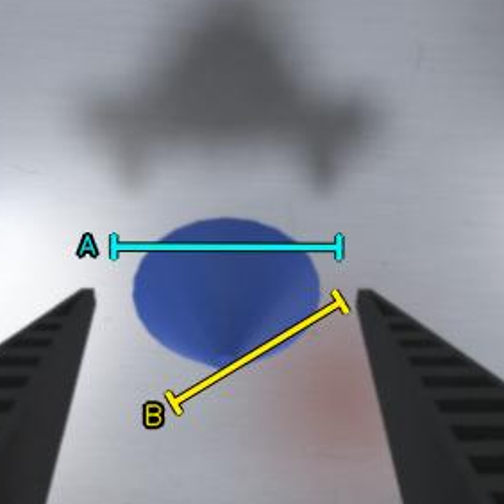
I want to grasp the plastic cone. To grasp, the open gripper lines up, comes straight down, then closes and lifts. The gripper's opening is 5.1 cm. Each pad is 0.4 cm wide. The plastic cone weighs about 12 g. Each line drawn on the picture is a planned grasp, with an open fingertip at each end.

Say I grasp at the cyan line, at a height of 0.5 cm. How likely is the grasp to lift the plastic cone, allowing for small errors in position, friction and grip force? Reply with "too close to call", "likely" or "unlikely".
unlikely
